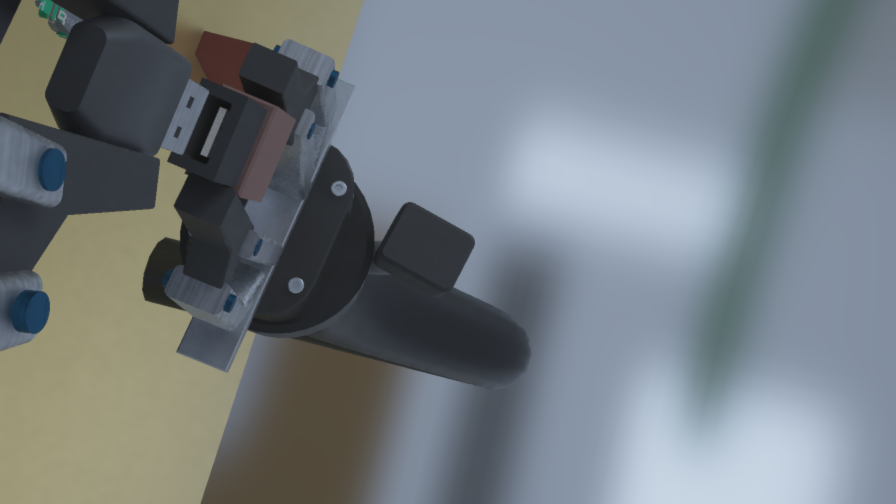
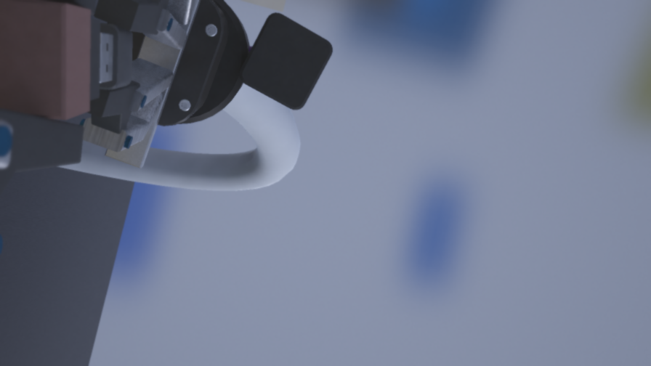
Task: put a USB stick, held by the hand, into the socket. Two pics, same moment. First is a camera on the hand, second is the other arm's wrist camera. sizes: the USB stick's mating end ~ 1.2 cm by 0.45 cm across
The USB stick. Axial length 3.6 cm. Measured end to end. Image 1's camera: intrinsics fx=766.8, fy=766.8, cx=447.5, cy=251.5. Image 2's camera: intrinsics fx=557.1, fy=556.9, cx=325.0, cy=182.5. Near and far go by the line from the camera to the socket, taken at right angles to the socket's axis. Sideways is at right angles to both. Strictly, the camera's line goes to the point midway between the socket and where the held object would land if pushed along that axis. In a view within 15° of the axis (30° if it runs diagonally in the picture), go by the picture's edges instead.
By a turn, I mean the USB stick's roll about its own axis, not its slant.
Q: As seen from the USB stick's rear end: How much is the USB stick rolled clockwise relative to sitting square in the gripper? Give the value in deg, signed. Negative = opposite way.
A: 16

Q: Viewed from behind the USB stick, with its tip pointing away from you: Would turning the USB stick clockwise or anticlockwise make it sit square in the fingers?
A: anticlockwise

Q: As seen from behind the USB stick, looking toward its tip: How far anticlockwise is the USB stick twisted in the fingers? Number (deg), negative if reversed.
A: -16

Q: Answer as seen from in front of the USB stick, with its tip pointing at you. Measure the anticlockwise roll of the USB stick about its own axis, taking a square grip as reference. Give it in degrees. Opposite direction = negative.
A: 16
